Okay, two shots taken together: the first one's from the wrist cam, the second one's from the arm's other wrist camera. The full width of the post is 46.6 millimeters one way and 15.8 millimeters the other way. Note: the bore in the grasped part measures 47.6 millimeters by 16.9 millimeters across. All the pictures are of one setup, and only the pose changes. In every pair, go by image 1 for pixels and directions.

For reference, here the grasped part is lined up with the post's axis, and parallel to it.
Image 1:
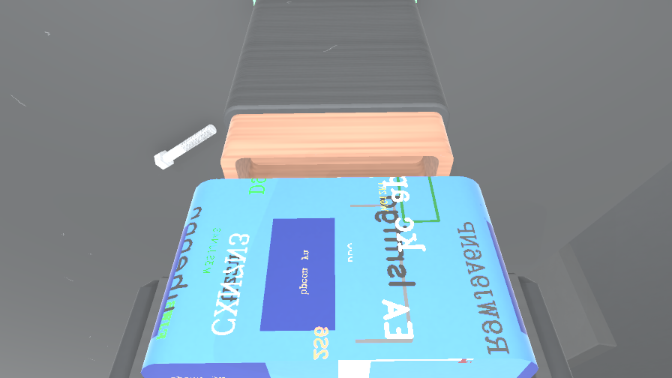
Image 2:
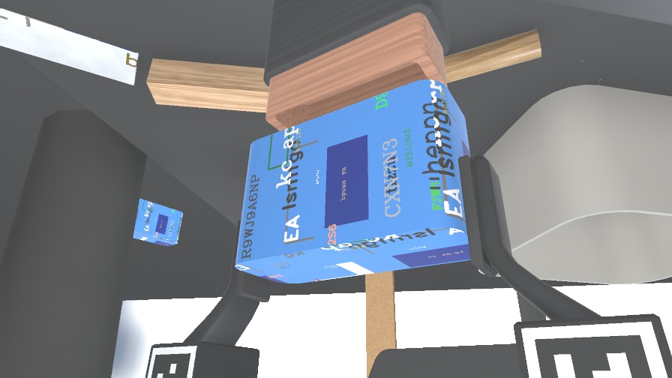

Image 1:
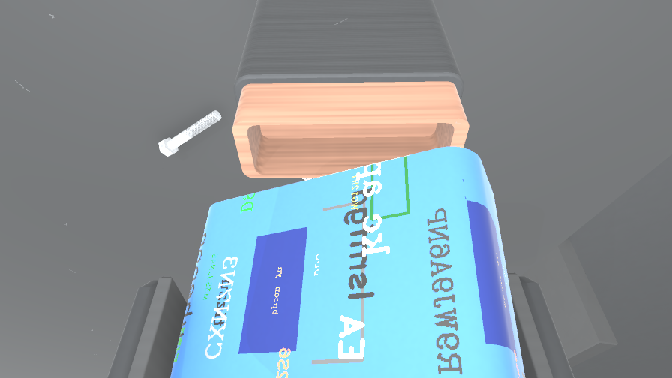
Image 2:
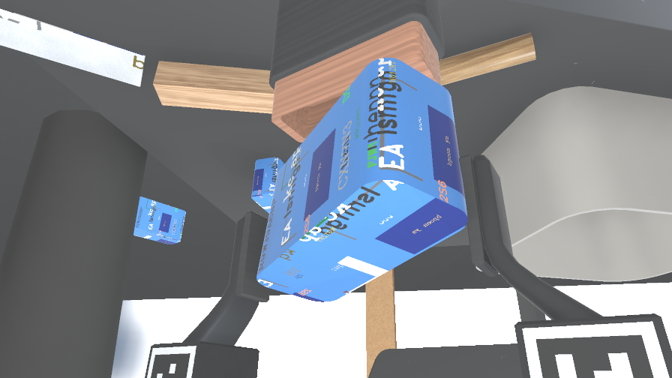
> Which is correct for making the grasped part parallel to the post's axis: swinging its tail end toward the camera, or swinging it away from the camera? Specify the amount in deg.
Toward, 11°
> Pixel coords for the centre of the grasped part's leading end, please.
[343, 206]
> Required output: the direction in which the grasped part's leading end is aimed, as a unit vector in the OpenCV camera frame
[0.05, -0.85, 0.52]

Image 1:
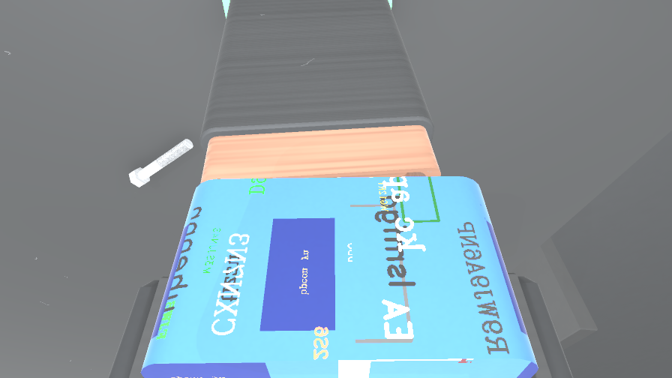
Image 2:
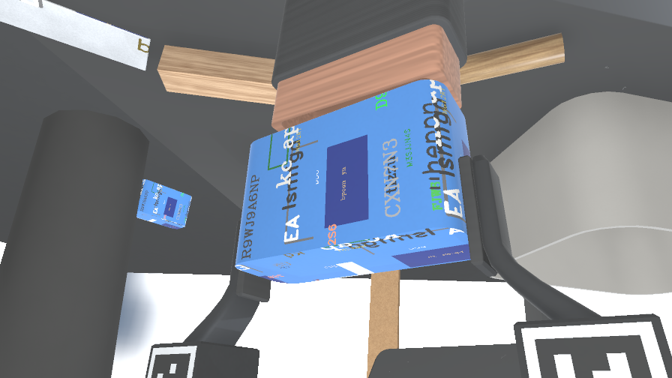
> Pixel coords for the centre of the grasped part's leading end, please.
[337, 215]
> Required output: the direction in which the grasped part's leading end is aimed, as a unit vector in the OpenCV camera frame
[-0.01, -0.74, 0.67]

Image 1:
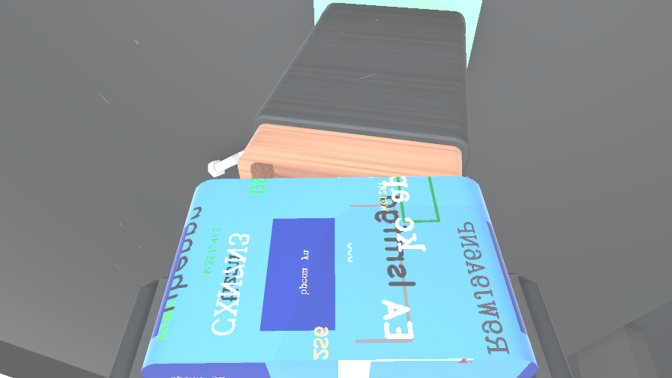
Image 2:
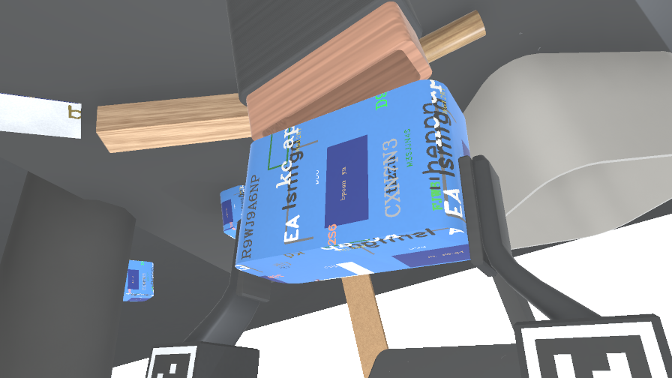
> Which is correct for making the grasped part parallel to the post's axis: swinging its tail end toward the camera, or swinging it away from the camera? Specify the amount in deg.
Toward, 3°
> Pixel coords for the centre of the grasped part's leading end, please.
[337, 215]
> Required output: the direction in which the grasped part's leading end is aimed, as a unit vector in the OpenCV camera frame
[-0.01, -0.74, 0.67]
